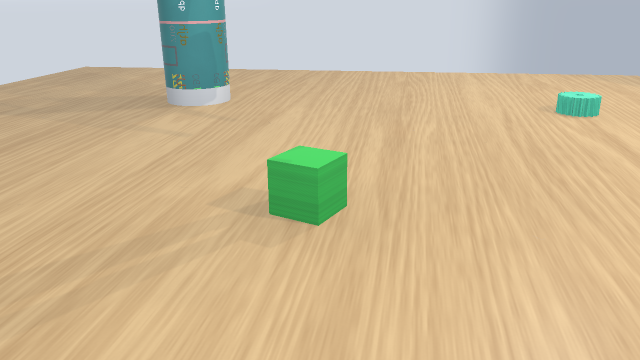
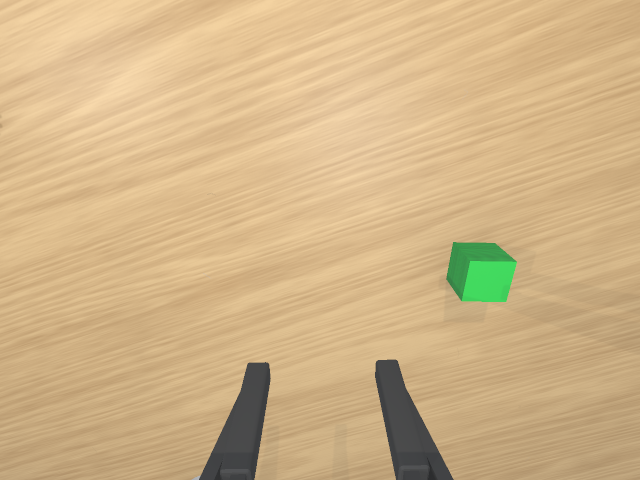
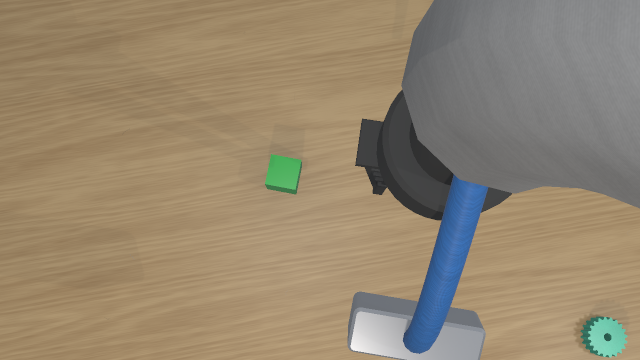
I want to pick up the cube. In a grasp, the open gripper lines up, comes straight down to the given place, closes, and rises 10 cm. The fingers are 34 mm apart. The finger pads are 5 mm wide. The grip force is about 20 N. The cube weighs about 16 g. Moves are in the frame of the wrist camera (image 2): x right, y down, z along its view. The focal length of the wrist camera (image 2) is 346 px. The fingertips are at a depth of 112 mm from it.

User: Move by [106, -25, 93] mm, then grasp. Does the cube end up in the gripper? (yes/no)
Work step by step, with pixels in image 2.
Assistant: Open fingertips: [471, 268] and [529, 267]
Their height above the table: 13 mm
Way in: a finger hits the cube at [469, 275].
Answer: no
